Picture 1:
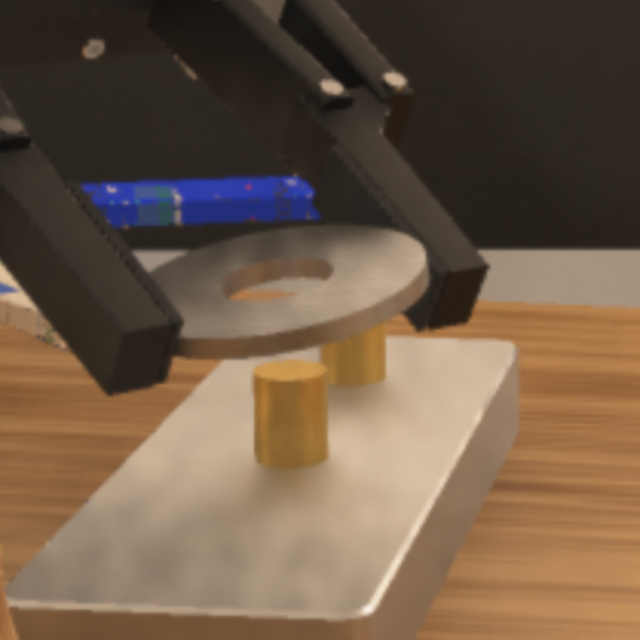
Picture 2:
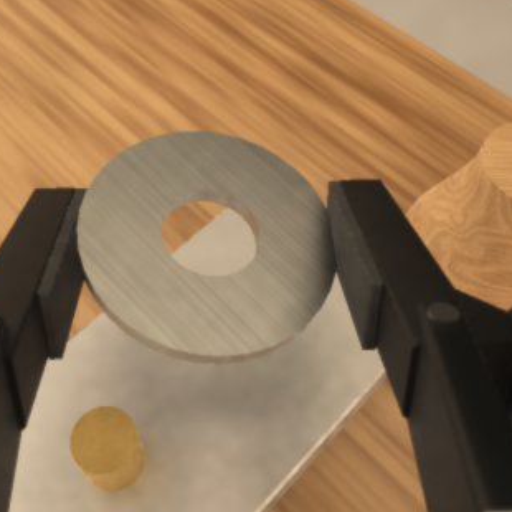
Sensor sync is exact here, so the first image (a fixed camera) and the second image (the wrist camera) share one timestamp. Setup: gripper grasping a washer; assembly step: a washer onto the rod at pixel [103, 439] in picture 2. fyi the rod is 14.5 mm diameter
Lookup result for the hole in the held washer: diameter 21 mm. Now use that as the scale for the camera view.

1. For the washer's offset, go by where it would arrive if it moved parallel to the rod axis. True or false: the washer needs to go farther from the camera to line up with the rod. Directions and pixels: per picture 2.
False
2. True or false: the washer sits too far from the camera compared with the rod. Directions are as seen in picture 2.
True
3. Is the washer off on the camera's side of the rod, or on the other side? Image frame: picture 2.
the other side
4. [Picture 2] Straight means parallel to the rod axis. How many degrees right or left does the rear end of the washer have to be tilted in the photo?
10.1° left.
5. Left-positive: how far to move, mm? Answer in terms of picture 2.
30 mm
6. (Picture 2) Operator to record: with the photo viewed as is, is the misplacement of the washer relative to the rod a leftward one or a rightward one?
Rightward
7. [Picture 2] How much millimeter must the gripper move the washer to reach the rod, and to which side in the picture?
30 mm to the left
